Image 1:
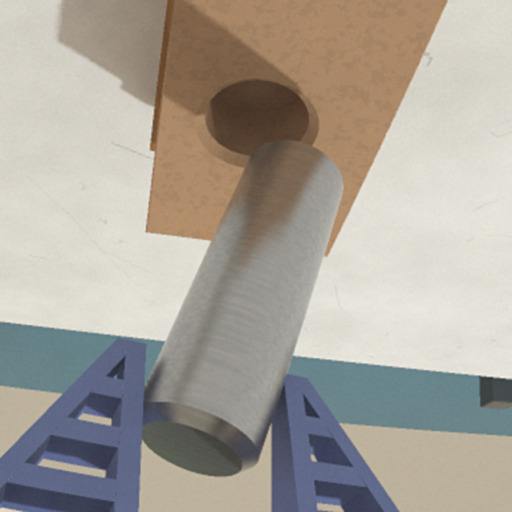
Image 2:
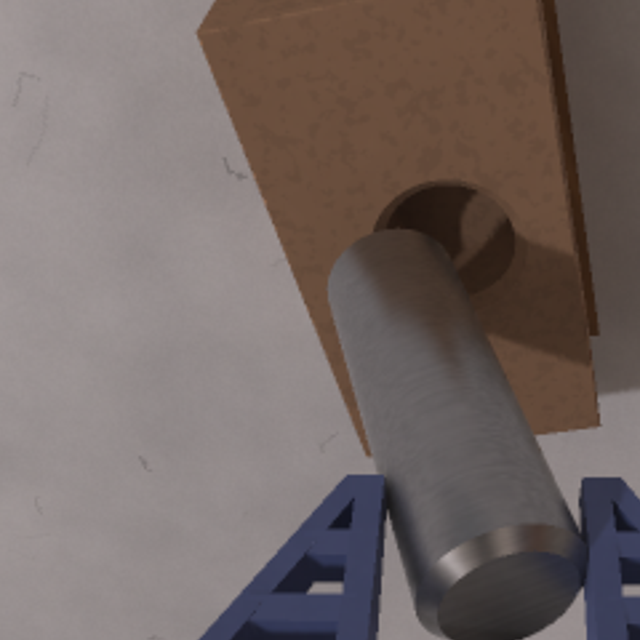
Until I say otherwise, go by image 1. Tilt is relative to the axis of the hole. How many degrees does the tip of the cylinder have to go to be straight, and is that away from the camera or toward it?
6°, toward the camera
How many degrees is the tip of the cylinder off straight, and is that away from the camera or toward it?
6°, away from the camera
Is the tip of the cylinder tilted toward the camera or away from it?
away
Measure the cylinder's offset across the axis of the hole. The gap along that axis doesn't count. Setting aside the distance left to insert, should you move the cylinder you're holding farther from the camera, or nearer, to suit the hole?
Nearer
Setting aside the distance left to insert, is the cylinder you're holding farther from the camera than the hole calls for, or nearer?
Farther
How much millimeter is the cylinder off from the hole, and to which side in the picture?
8.0 mm to the right
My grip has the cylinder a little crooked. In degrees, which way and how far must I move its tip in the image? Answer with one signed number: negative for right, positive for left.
15°
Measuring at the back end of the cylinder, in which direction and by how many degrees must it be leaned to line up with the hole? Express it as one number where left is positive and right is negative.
-15°
